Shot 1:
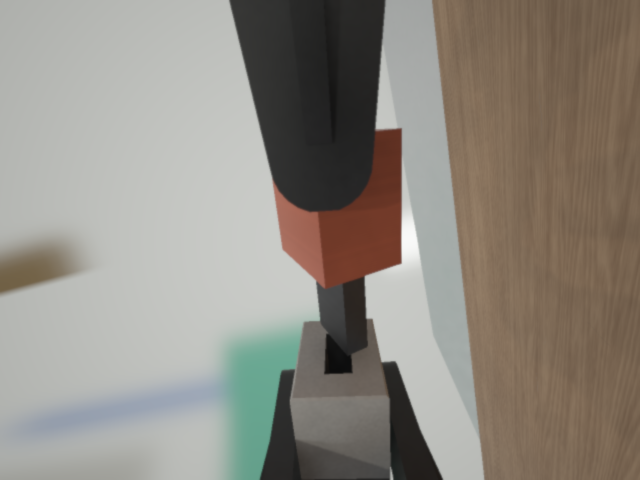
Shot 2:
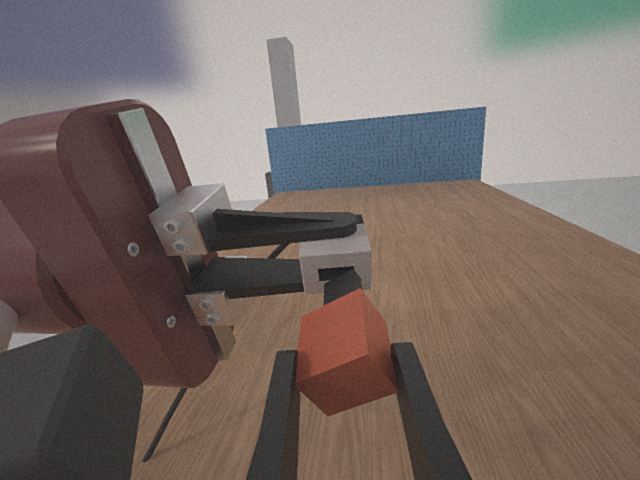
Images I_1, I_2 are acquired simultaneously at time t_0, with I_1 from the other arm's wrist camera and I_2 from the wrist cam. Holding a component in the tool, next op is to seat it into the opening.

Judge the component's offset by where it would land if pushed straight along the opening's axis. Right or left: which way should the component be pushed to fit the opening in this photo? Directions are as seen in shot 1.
It should be pushed to the left.

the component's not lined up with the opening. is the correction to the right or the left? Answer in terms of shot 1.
to the left

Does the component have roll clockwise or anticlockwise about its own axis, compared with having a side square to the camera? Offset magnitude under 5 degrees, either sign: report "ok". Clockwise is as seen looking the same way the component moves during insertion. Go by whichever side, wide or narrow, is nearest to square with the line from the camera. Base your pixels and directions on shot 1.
anticlockwise

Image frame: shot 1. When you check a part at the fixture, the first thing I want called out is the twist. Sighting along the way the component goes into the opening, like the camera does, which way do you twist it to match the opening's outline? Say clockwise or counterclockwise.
clockwise

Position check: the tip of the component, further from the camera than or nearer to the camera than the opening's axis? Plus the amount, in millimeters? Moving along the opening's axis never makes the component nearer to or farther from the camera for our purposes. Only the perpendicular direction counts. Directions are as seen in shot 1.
2 mm further

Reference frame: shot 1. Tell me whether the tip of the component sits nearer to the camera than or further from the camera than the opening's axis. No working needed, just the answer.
further

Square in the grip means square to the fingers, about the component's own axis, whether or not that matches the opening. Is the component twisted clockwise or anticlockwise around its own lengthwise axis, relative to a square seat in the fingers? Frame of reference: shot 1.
anticlockwise

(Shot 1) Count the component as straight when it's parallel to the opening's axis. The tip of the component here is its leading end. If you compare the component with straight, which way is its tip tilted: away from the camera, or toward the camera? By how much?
Away from the camera, 2.4 degrees

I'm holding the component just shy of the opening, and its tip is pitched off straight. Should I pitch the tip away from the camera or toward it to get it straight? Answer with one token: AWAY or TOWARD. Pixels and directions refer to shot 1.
TOWARD
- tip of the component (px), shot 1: (342, 335)
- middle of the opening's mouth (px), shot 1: (338, 351)
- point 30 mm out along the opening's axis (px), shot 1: (326, 208)
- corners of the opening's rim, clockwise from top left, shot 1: (325, 333), (349, 332), (352, 373), (324, 374)
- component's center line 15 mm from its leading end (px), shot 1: (337, 271)
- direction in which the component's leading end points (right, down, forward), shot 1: [0.09, 0.93, 0.35]
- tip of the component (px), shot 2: (342, 280)
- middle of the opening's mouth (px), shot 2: (336, 273)
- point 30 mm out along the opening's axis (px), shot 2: (342, 342)
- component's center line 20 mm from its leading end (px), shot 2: (343, 323)
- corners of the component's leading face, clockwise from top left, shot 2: (325, 283), (353, 268), (360, 277), (332, 291)
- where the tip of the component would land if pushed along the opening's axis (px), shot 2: (342, 276)
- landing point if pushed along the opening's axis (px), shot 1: (343, 345)

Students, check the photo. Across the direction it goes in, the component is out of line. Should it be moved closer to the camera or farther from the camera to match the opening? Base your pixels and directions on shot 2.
Closer

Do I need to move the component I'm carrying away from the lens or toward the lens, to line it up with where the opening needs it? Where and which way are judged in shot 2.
I need to move it toward the lens.

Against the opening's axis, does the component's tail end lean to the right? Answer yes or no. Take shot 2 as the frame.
no
